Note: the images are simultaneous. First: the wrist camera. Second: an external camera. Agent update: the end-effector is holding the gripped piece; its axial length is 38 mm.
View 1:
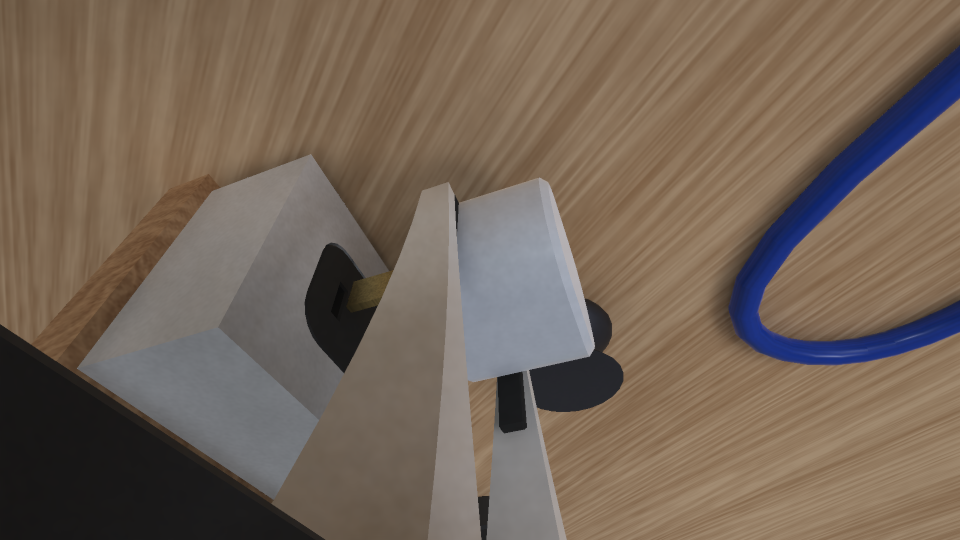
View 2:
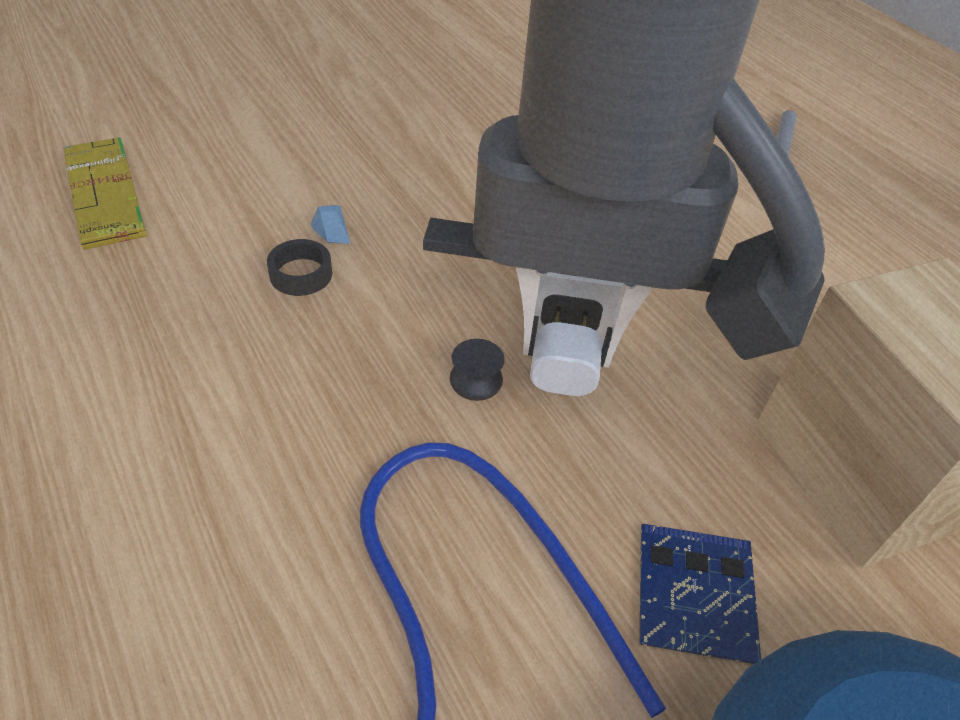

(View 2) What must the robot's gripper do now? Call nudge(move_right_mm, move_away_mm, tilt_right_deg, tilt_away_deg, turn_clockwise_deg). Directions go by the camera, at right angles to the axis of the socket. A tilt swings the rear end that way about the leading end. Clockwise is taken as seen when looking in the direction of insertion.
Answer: nudge(0.0, -0.2, 0, 0, 0)
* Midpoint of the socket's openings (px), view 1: [358, 324]
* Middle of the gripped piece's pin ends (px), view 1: [368, 320]
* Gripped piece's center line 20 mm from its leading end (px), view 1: [470, 293]
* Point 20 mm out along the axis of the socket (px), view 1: [459, 296]
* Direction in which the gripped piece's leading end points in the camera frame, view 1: [-0.94, 0.26, 0.23]
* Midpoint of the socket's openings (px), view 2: [571, 314]
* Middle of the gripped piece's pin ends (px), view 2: [570, 317]
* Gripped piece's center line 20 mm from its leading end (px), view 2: [567, 348]
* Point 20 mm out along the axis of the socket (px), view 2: [568, 344]
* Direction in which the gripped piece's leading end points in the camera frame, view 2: [0.15, -0.73, 0.66]
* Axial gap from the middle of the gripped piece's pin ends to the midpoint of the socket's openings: 2 mm
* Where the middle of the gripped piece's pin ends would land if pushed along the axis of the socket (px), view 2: [571, 314]
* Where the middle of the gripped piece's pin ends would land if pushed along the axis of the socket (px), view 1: [358, 323]
